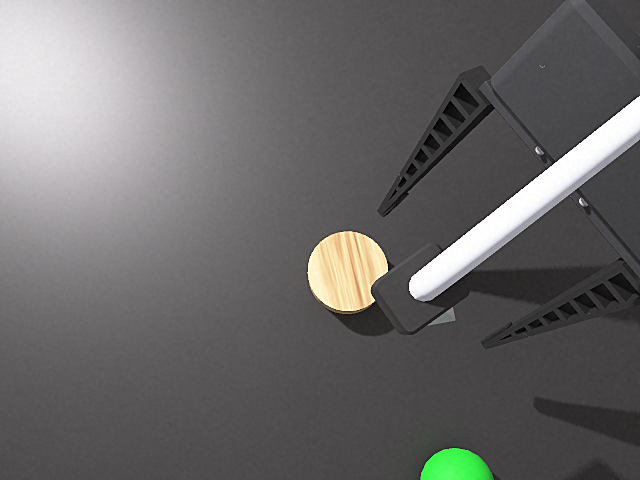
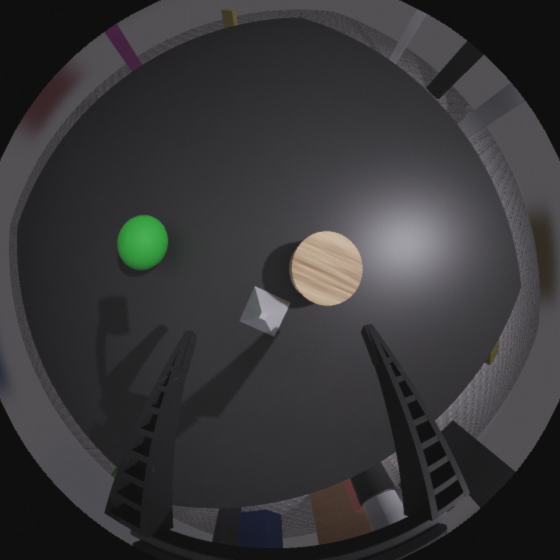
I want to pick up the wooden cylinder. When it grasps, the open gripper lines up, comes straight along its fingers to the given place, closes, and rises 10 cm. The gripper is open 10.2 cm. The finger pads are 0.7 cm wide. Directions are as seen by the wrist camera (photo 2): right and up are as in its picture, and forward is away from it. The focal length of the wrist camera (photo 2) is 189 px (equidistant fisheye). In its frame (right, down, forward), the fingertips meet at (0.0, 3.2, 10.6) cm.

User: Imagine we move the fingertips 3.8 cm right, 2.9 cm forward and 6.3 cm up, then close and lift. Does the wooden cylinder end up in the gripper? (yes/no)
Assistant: no

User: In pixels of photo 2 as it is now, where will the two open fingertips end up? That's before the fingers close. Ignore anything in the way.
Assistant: (261, 237) and (387, 239)

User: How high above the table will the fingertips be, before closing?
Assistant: 3.2 cm

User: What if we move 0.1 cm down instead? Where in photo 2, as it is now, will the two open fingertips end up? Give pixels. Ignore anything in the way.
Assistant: (196, 335) and (361, 329)
